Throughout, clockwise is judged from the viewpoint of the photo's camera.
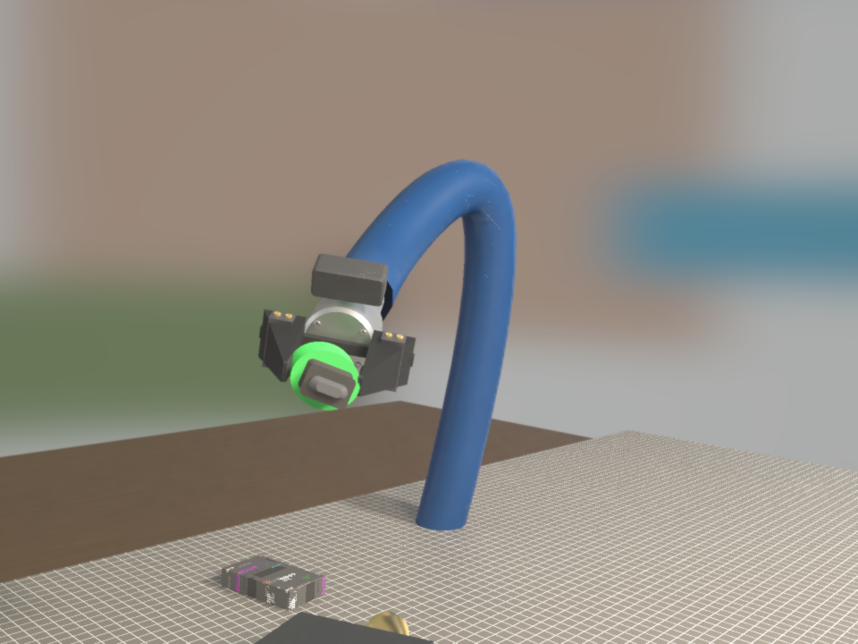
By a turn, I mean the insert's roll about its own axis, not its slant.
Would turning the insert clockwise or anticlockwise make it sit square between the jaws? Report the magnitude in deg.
Anticlockwise, 14°

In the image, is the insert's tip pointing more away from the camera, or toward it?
Toward
